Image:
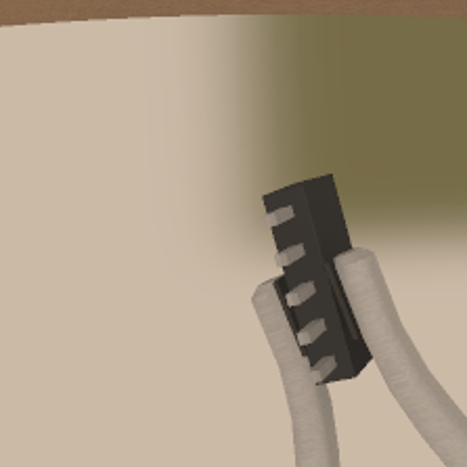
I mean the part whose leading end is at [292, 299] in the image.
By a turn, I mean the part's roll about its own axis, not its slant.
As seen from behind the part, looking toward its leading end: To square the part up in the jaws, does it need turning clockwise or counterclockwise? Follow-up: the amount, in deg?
Clockwise, 7°
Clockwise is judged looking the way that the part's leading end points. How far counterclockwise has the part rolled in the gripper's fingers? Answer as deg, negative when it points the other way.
7
